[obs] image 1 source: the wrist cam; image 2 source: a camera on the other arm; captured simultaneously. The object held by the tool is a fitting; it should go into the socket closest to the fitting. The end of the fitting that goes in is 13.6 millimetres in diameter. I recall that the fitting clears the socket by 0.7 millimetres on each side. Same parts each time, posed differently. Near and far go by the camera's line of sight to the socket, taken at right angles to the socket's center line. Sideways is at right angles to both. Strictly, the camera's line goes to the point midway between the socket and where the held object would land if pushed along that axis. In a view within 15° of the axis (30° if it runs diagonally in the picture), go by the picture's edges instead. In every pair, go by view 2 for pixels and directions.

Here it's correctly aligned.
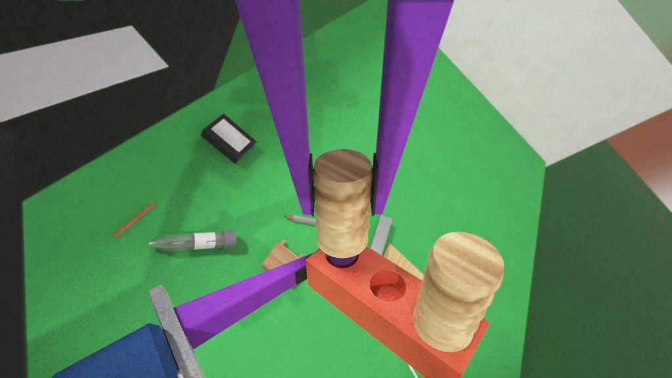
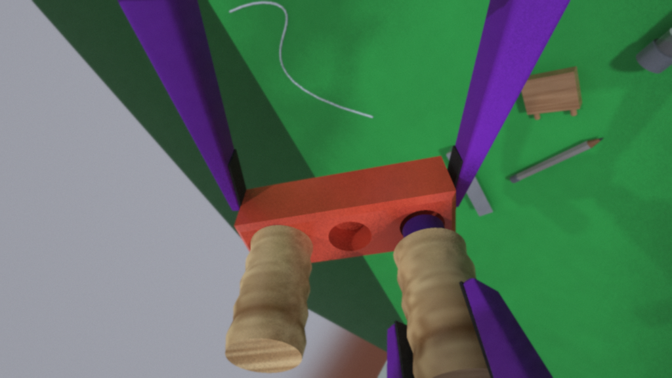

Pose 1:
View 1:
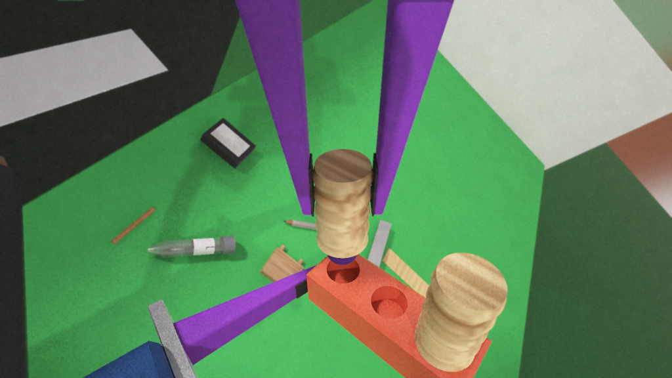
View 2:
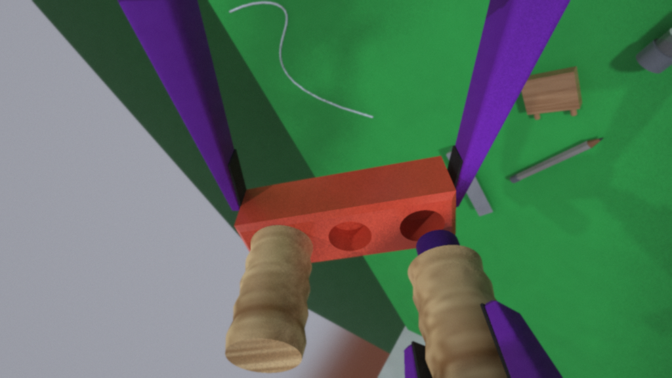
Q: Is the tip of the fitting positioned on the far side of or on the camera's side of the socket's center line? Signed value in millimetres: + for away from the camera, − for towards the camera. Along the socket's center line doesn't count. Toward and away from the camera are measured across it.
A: +3.6
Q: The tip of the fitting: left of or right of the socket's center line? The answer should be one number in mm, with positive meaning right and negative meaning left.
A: +2.9
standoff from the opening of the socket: 5.4 mm

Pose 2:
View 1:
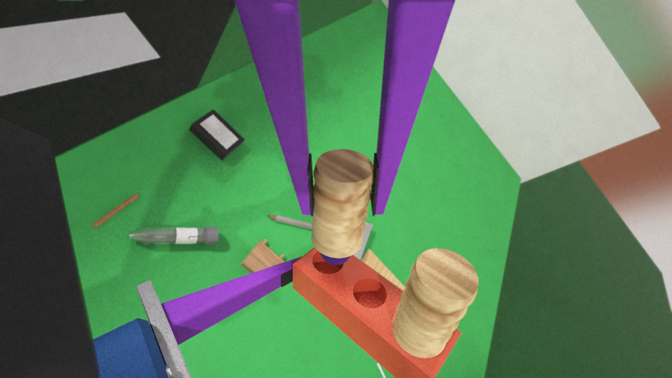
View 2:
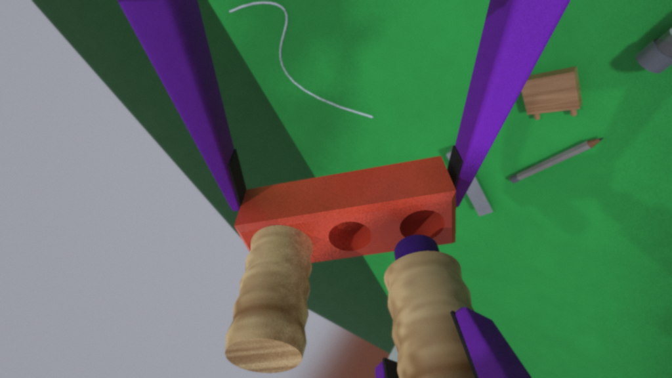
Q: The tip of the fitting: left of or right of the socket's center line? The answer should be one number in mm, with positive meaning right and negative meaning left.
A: -3.9
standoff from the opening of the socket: 9.3 mm

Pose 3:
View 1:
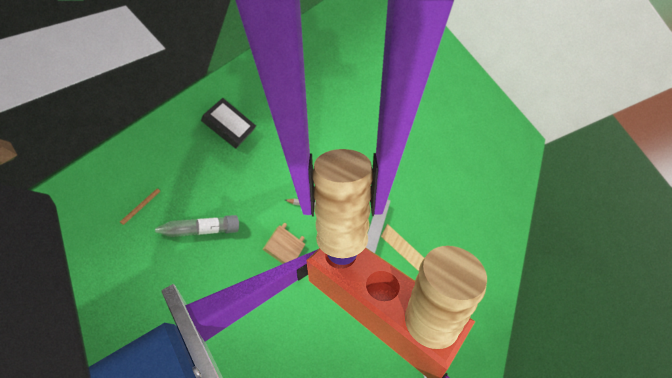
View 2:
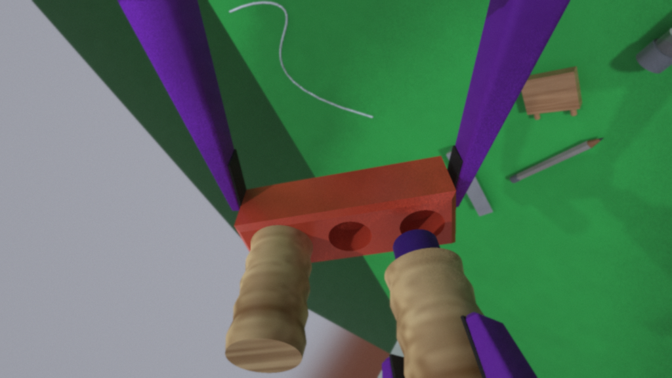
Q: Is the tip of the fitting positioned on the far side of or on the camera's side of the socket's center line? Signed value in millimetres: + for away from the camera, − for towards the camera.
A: -4.3
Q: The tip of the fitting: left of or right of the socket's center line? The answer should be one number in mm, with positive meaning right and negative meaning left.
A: -3.7
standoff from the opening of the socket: 10.0 mm
